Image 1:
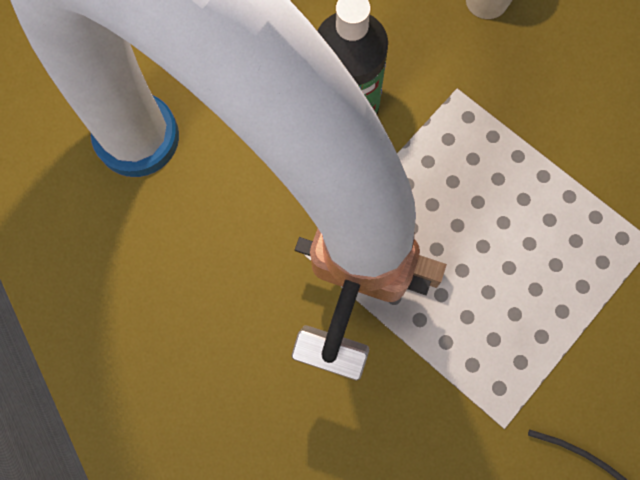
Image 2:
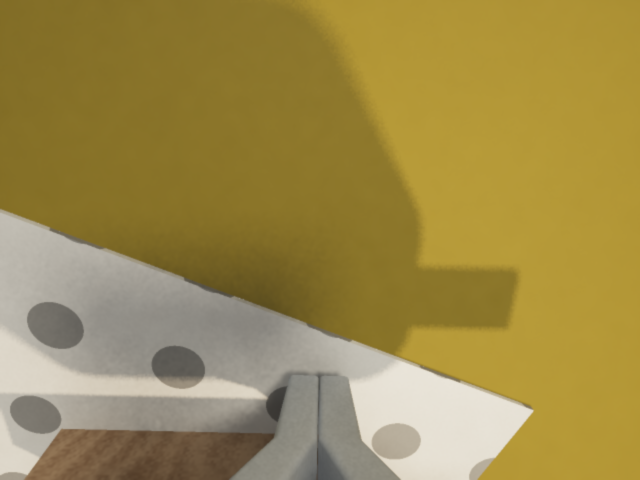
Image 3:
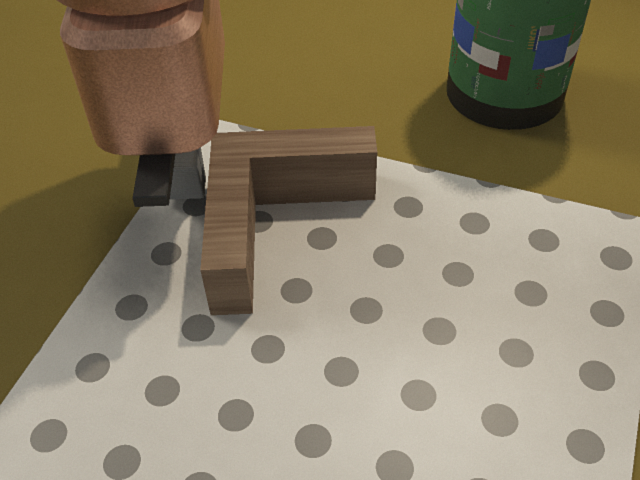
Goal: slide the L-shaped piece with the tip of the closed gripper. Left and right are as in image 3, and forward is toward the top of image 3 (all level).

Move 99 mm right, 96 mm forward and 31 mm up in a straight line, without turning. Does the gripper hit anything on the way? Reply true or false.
true
